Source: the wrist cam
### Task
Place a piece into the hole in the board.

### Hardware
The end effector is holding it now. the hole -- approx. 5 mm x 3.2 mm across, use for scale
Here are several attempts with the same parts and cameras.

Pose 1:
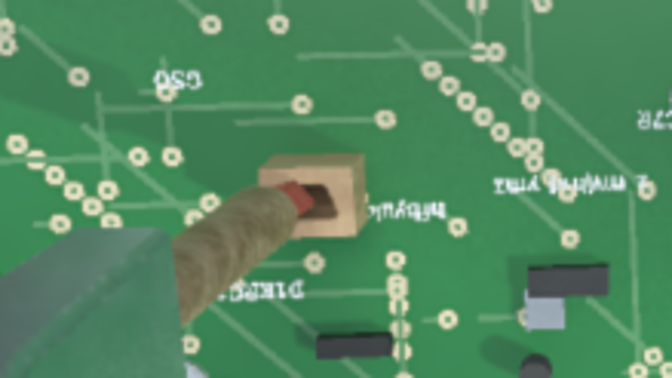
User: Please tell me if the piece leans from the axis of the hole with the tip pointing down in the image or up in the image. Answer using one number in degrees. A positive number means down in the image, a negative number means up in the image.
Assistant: -4

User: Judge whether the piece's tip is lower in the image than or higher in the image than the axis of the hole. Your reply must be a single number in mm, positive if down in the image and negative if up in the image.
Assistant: -1

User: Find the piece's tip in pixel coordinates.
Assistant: (287, 196)

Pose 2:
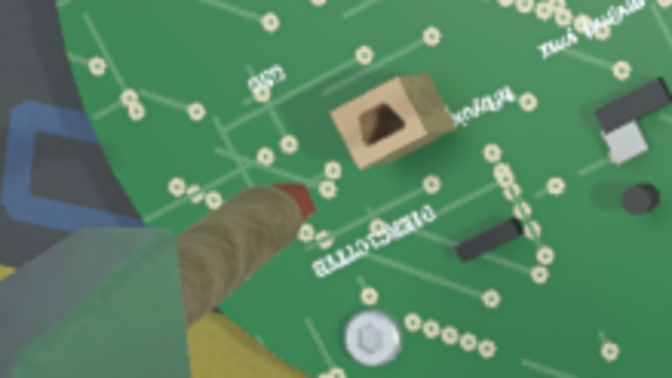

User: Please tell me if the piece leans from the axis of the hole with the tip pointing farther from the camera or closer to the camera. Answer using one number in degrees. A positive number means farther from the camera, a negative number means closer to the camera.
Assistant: +5

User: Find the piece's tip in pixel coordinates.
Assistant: (291, 196)

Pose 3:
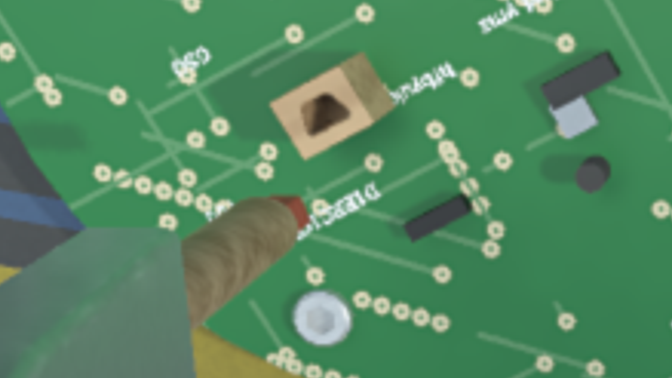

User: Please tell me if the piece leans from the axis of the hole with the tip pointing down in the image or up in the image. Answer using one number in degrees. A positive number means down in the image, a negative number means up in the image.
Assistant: +1

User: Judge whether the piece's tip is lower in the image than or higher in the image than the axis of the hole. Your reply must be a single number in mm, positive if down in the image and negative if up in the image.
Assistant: +5

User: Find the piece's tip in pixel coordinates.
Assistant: (286, 209)

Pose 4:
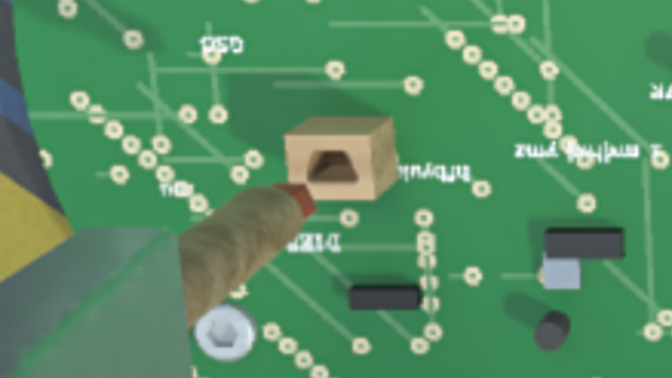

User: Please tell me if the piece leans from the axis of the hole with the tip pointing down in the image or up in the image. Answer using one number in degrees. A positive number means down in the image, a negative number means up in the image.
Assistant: 0

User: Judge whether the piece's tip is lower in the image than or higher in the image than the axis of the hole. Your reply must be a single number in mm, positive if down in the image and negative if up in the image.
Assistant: 0

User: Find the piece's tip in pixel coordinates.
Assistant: (292, 196)

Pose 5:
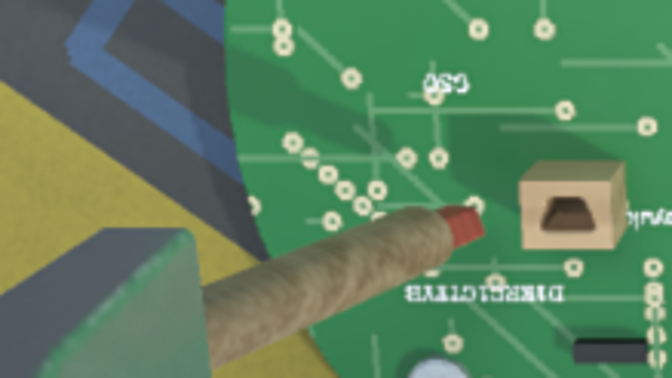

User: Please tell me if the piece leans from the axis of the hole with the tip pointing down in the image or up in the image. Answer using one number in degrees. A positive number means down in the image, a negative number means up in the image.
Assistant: +1

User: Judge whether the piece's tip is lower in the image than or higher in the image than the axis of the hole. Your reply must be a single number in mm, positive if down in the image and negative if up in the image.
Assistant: 0

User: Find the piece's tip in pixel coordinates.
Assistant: (463, 219)

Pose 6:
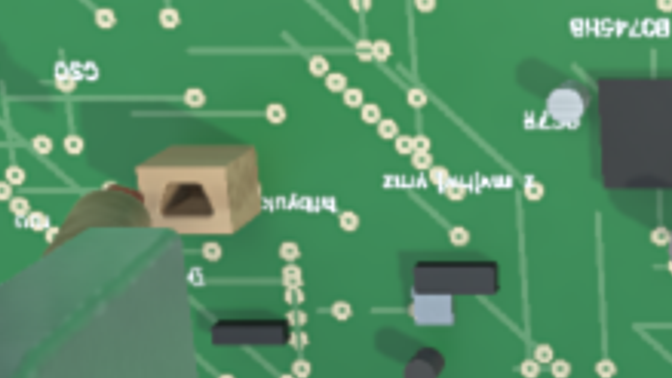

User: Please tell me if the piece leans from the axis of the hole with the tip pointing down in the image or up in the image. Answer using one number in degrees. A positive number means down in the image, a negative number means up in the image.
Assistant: 0

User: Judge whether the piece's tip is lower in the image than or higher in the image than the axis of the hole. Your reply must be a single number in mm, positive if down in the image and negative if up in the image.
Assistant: -1

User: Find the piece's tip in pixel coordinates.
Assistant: (123, 201)

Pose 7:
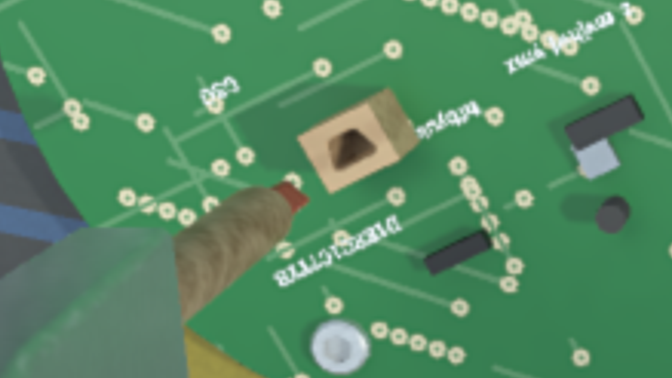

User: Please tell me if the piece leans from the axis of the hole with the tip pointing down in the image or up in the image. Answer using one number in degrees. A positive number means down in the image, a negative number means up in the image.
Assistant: 0

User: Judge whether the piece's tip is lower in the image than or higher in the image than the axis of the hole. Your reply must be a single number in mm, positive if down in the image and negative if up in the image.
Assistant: 0

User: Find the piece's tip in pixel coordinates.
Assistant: (282, 198)

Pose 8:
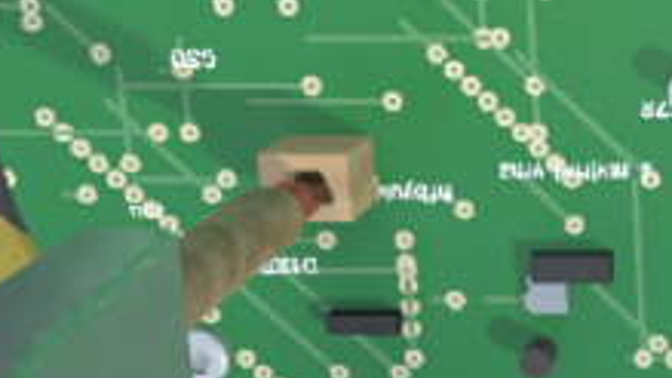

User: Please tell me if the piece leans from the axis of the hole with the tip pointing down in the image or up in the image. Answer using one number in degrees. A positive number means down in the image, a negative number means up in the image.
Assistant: 0

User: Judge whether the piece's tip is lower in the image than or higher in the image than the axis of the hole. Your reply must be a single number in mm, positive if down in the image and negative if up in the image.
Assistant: 0

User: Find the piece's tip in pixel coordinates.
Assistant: (293, 196)
